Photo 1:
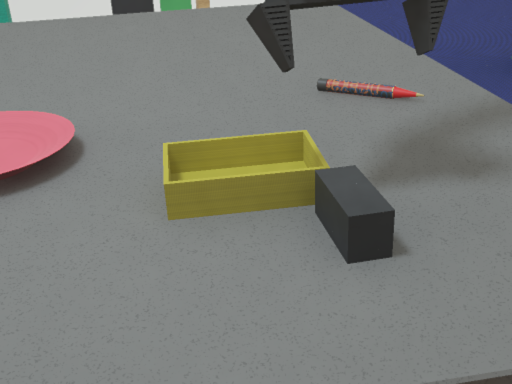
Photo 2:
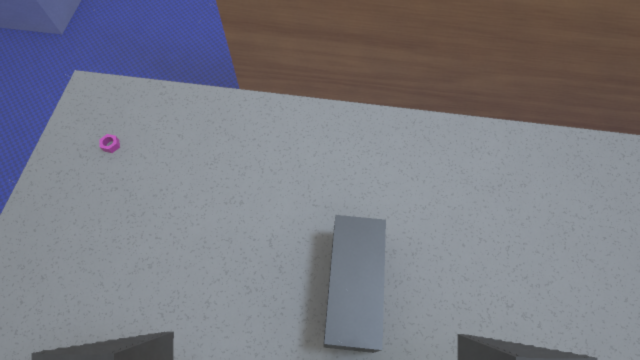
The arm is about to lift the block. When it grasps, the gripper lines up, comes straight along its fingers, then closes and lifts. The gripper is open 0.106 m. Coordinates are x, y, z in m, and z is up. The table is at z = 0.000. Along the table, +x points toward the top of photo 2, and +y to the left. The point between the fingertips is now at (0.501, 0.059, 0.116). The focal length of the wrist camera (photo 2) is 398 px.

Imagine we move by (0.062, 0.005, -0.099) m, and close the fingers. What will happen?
It's held firmly, and lifts cleanly.
